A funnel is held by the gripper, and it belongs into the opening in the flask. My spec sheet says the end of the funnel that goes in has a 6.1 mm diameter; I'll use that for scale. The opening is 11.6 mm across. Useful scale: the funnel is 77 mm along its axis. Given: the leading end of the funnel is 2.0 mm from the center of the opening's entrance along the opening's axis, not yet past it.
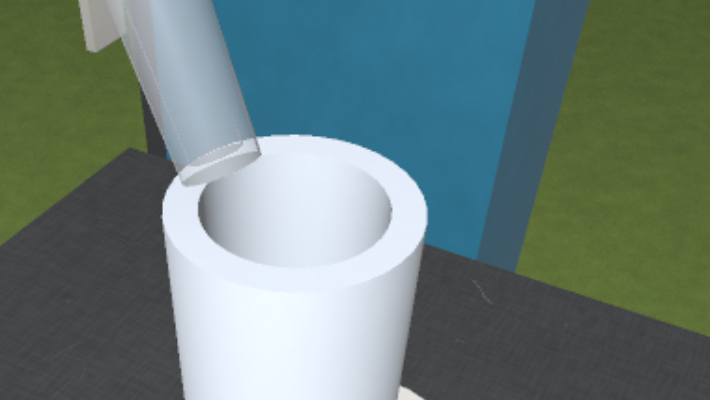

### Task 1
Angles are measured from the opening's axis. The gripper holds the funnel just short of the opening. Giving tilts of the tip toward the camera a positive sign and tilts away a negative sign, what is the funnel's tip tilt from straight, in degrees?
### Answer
+20°
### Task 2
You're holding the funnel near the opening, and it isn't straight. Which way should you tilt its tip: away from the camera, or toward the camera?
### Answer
away
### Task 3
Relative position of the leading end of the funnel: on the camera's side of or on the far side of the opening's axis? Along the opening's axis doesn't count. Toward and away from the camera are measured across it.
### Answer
Far side
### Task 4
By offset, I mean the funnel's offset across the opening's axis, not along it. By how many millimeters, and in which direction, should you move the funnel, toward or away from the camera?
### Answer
1 mm toward the camera
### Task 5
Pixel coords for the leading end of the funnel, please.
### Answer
(221, 168)
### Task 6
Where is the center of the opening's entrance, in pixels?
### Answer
(294, 206)
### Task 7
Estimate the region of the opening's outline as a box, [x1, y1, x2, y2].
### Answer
[197, 152, 391, 267]
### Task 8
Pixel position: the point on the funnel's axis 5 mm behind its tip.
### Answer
(187, 77)
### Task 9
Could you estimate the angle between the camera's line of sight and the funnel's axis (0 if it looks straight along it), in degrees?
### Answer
80°
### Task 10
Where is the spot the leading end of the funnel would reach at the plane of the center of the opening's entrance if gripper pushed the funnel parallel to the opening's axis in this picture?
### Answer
(223, 199)
